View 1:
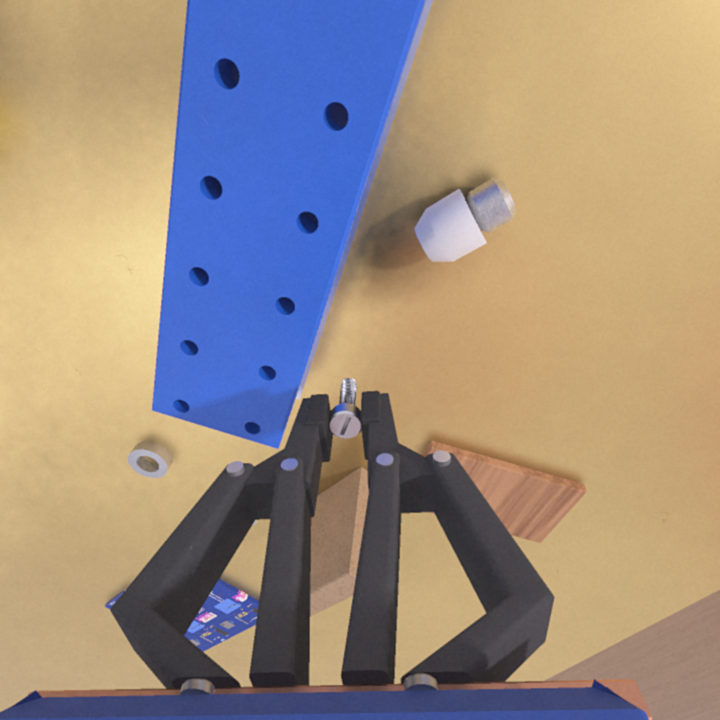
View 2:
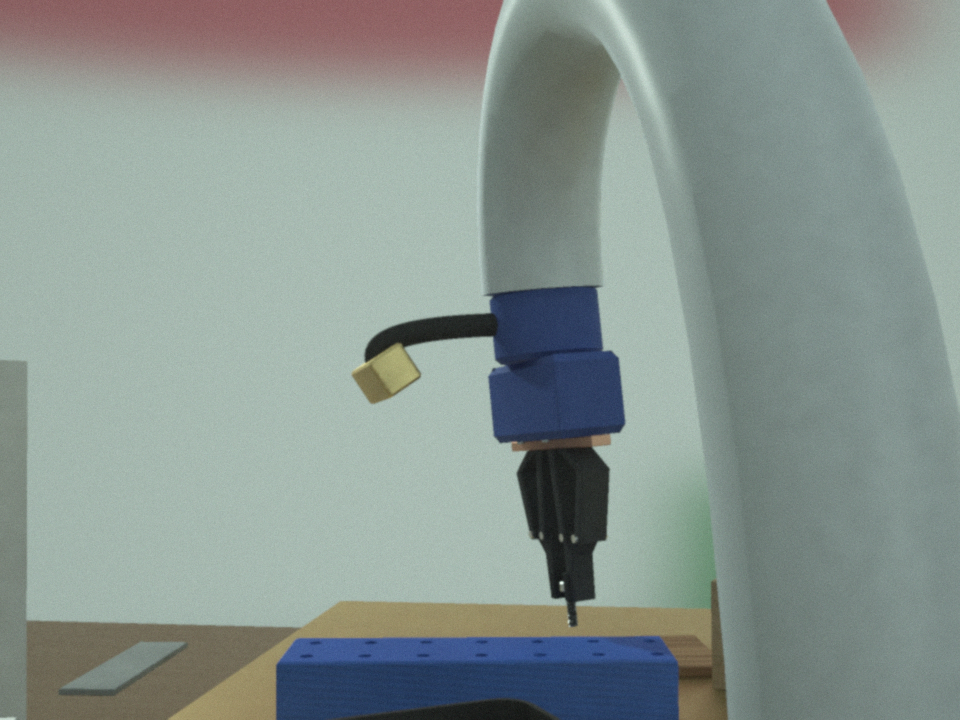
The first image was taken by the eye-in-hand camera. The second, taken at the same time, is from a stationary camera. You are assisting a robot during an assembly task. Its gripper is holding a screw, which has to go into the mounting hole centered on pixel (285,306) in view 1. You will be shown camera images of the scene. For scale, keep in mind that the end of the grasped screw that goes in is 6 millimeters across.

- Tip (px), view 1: (348, 383)
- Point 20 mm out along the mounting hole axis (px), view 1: (270, 334)
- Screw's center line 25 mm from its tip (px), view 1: (345, 423)
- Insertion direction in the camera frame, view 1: [0.09, -0.54, 0.84]
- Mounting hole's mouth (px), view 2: (537, 641)
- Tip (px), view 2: (573, 626)
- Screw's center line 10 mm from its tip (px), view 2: (571, 608)
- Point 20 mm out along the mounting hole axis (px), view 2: (537, 605)
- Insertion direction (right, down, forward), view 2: [0.01, 1.00, -0.03]
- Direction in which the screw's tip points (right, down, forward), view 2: [0.09, 0.99, -0.07]
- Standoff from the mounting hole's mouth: 2 mm
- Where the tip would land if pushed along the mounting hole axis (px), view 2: (573, 629)
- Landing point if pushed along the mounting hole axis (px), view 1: (349, 381)
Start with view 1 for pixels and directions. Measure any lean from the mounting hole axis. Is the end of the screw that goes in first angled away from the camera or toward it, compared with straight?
away
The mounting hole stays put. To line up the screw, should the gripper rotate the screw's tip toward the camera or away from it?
Rotate the tip 5° toward the camera.
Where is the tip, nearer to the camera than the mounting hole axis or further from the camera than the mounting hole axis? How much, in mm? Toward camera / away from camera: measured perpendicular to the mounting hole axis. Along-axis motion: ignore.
Further, 23 mm
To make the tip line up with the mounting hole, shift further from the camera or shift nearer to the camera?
Nearer
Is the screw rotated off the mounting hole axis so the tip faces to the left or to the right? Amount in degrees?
Left, 2 deg
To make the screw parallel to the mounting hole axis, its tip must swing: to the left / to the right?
Right
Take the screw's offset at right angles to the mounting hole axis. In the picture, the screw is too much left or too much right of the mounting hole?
Too much right
